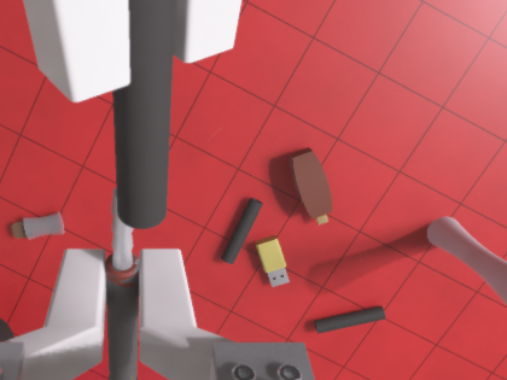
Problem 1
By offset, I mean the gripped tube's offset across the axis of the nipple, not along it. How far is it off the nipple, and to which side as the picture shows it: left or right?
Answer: 3.9 mm to the right

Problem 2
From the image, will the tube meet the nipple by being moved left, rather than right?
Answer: Yes

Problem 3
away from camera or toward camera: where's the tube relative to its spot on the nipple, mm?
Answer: toward camera, 6.2 mm
